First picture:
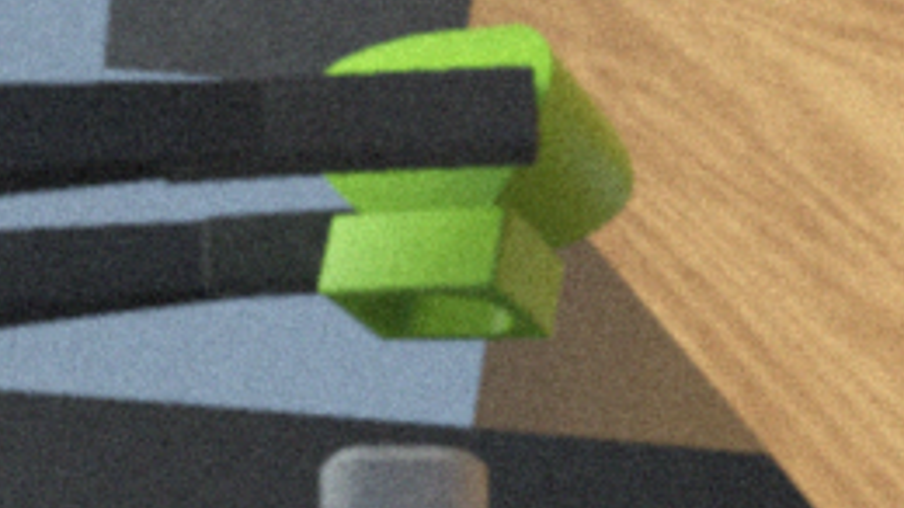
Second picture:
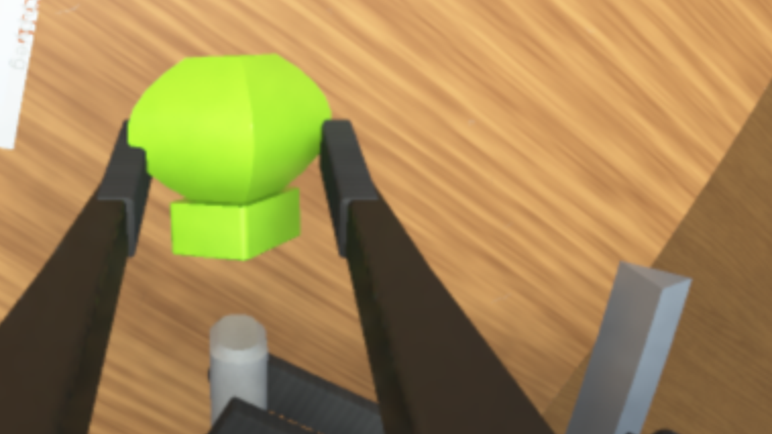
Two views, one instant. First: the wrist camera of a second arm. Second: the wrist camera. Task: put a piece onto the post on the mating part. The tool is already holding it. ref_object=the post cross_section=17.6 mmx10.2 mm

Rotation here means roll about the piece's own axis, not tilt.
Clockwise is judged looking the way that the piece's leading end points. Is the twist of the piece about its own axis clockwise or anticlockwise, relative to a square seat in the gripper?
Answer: clockwise
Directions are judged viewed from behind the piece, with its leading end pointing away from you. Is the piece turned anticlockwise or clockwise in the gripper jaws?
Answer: clockwise
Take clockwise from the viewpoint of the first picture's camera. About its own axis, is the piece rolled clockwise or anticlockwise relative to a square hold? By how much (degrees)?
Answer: anticlockwise, 28 degrees
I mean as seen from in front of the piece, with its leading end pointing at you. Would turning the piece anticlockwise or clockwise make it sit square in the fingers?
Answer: clockwise
